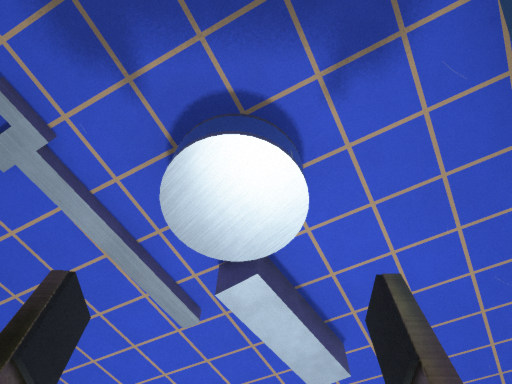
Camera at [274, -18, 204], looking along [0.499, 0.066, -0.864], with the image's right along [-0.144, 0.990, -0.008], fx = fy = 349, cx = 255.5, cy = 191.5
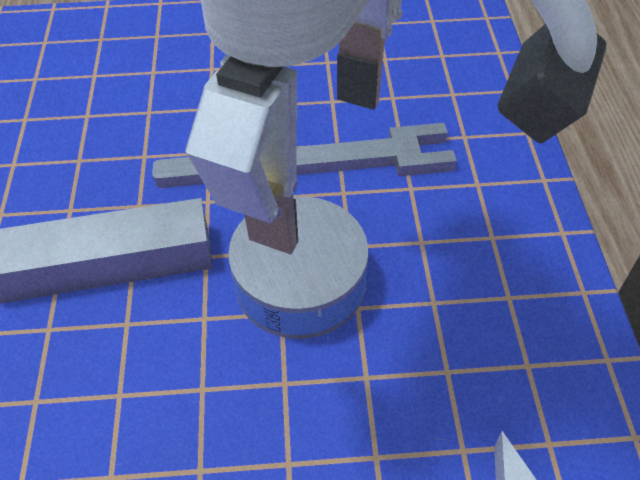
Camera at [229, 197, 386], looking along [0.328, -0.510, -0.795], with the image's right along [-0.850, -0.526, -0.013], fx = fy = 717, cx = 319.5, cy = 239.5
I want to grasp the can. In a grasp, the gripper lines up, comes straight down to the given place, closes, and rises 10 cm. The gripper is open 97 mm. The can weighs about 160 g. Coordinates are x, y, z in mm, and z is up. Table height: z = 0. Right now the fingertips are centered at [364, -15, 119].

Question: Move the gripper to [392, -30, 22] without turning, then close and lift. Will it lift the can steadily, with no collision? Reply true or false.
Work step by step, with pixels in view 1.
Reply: Open fingertips: [131, 204] and [289, 206]
Their height above the table: 22 mm
Way in: a finger hits the can at [292, 202].
Answer: false
